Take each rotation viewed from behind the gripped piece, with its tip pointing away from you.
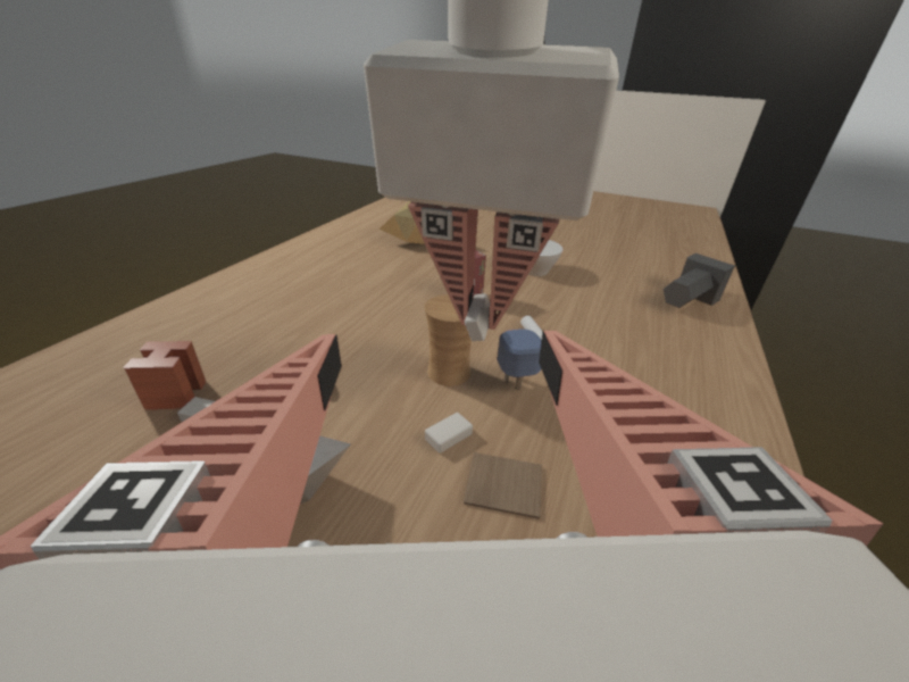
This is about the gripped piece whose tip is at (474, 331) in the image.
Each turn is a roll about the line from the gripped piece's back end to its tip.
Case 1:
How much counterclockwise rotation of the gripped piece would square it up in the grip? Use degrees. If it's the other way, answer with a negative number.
18.6

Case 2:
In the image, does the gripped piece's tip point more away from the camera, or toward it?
toward
